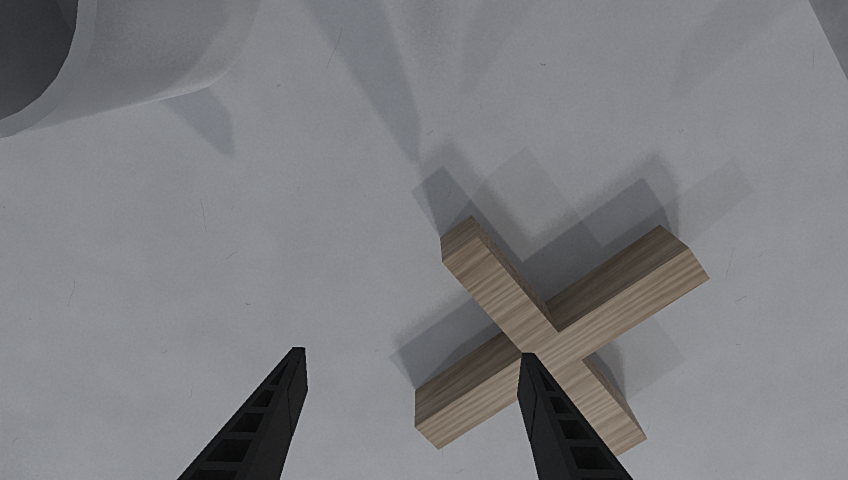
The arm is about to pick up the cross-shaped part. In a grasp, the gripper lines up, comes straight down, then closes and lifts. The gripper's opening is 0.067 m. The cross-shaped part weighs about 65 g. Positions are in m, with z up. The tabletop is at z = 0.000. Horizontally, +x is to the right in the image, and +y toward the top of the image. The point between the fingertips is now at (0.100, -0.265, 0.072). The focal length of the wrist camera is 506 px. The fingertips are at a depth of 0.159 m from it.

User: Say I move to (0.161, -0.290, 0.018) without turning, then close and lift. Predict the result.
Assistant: It's held firmly, and lifts cleanly.

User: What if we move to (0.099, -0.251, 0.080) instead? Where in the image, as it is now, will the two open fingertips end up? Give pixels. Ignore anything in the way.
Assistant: (291, 345) and (522, 351)

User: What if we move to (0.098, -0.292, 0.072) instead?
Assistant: (308, 437) and (507, 441)

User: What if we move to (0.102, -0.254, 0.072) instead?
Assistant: (310, 341) and (527, 346)

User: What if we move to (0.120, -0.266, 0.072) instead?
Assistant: (370, 372) and (582, 377)

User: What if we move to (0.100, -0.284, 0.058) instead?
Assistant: (319, 391) and (508, 395)

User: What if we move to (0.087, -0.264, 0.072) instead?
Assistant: (264, 367) and (477, 372)
